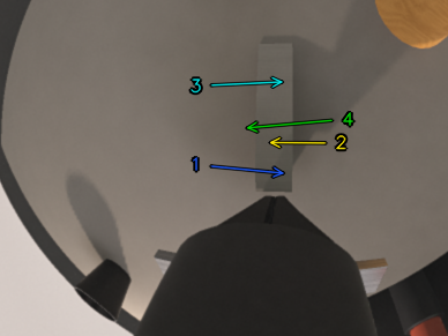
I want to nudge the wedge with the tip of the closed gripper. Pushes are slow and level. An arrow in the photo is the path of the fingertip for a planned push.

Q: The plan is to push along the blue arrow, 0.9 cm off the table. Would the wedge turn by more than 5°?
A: Yes.
